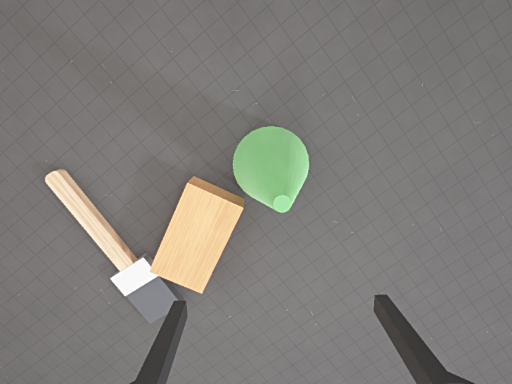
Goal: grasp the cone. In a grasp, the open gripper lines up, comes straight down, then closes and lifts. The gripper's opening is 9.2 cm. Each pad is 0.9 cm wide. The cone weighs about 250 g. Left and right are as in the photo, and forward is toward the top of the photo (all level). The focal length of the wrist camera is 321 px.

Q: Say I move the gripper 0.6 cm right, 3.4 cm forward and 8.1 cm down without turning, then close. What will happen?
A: It's held firmly, and lifts cleanly.

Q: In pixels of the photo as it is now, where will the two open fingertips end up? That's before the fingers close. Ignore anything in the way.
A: [215, 197] and [345, 193]

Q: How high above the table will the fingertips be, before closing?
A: 11.6 cm
